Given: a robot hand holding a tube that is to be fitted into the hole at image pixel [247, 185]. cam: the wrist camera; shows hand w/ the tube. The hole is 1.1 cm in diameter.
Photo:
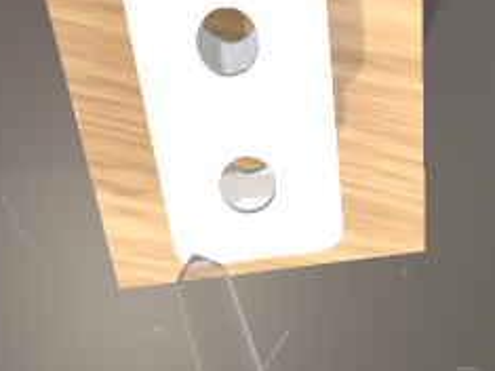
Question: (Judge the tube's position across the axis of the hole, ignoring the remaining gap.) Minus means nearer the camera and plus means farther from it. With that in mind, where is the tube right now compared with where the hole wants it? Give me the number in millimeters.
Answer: -6 mm
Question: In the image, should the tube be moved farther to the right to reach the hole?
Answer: Yes
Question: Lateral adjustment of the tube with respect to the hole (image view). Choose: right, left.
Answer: Right
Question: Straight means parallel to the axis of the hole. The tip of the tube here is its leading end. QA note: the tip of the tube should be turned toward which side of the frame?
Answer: Right
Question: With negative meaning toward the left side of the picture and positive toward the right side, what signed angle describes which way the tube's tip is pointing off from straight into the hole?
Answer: -11°
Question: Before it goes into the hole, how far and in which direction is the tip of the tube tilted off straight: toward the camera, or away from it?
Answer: 3° toward the camera
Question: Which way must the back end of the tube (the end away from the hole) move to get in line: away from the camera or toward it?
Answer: Toward it
